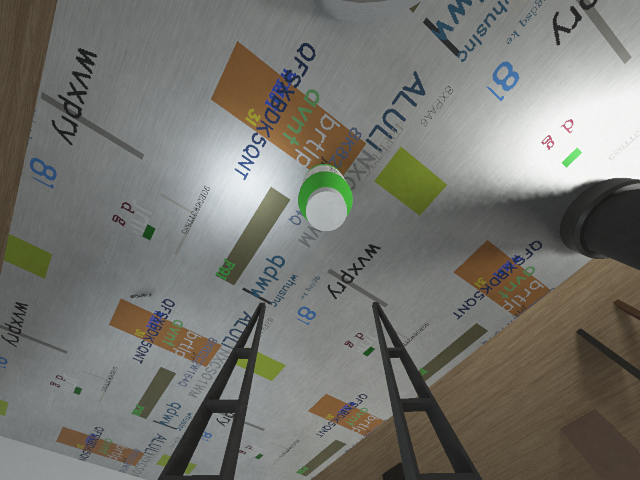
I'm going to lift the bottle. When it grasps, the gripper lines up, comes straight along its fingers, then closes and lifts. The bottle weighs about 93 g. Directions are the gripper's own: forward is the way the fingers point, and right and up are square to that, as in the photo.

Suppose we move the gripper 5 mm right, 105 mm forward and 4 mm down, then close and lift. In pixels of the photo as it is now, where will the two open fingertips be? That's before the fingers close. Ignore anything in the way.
(290, 216) and (357, 216)

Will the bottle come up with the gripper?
No.
